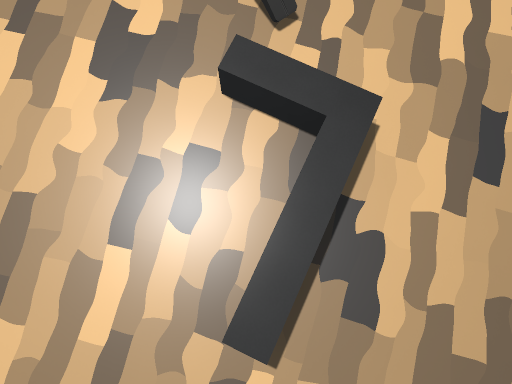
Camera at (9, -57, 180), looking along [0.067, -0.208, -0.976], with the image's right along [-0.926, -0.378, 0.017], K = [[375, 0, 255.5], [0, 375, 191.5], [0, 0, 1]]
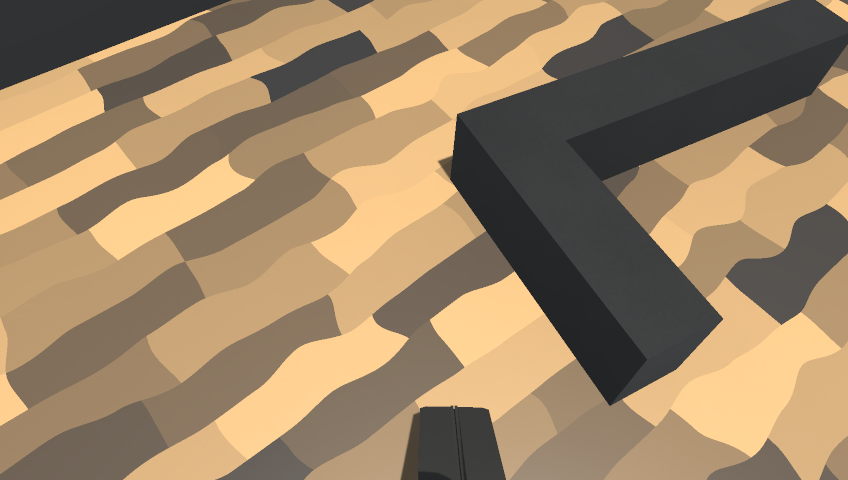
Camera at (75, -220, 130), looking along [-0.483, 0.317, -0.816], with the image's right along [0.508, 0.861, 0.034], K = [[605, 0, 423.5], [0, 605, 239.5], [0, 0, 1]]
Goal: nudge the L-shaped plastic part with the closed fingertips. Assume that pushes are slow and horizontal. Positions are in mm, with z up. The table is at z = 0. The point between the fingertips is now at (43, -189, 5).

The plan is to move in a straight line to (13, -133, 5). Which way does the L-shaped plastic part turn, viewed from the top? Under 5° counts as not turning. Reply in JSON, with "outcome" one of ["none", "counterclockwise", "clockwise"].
{"outcome": "none"}

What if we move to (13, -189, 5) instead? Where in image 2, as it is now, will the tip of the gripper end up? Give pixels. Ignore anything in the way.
(386, 306)
